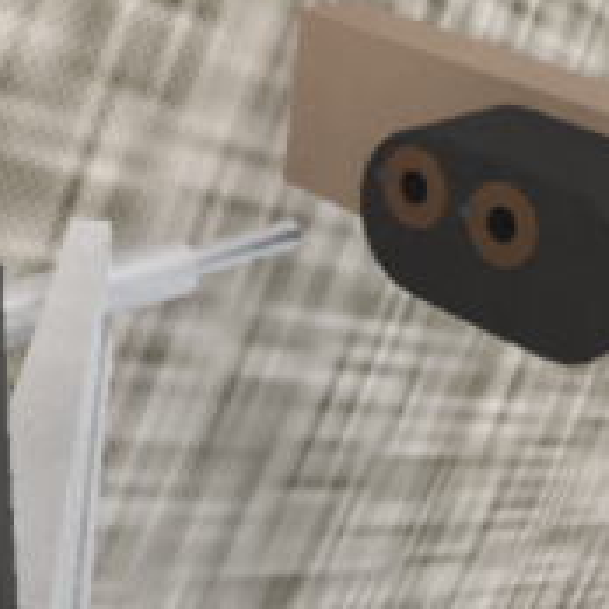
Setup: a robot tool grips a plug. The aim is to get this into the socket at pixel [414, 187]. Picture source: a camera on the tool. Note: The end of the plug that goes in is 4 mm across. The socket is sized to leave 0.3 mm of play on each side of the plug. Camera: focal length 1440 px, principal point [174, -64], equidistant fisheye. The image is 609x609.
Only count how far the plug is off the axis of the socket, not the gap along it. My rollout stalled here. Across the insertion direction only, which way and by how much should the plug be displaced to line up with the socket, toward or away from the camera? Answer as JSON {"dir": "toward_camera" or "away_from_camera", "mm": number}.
{"dir": "toward_camera", "mm": 18}

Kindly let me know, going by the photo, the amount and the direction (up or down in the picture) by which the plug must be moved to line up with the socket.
Up, 1 mm

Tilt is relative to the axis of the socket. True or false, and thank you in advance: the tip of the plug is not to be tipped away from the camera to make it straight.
False

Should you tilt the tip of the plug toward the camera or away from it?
away
